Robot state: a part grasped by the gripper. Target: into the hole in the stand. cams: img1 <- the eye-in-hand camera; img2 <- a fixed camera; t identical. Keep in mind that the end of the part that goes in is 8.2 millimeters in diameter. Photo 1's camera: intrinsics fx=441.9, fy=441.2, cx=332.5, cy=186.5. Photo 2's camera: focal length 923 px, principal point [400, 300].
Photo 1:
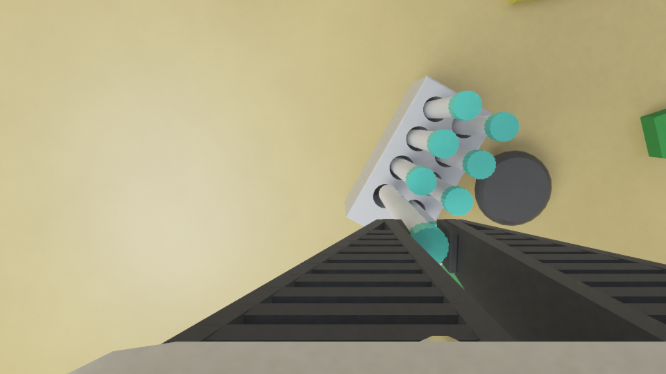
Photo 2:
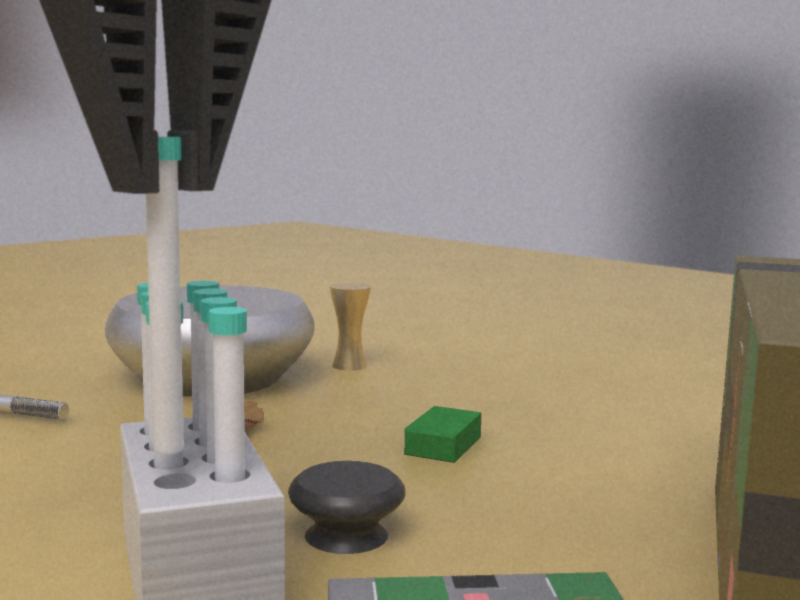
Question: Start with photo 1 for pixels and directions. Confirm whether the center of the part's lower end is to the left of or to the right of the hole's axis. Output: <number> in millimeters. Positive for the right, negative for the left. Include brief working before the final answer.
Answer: Leading end at [387, 193], hole at [385, 196]
Gap along the axis ≈ 8.4 mm
Pushed straight in, it lands at [385, 190]
Its miss has a component of 0.2 px to the right
Scale that way ≈ 2.16 px/mm
Offset = 0.2 / 2.16 = 0.1 mm
Answer: 0.1
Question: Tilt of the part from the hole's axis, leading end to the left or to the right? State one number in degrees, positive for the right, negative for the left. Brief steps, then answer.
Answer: Leading end at [387, 193]
50 mm back along its center line: [406, 217]
If it were straight, that would be at [406, 217]
The difference has a component of 0.0 px to the left
At about 3.01 px/mm, that's 0.0 / 3.01 = 0.0 mm
Its rear end leans asin(0.0 / 50) = 0° that way
Answer: 0
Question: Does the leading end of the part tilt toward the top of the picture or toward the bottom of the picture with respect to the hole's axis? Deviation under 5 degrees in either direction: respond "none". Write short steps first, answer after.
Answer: Leading end at [387, 193]
50 mm back along its center line: [406, 217]
If it were straight, that would be at [406, 217]
The difference has a component of 0.0 px toward the bottom of the picture
At about 2.94 px/mm, that's 0.0 / 2.94 = 0.0 mm
Its rear end leans asin(0.0 / 50) = 0° that way
Answer: none
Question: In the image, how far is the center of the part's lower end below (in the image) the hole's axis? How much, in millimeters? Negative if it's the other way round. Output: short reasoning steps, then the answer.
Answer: Leading end at [387, 193], hole at [385, 196]
Gap along the axis ≈ 8.4 mm
Pushed straight in, it lands at [385, 190]
Its miss has a component of 5.8 px toward the top of the picture
Scale that way ≈ 2.12 px/mm
Offset = 5.8 / 2.12 = 2.7 mm
Answer: -2.7
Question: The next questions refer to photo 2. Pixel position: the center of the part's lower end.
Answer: [168, 449]
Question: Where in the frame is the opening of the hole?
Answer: [175, 481]
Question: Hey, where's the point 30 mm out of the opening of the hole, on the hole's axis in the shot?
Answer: [172, 376]
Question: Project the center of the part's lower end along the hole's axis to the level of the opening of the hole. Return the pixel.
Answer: [169, 478]
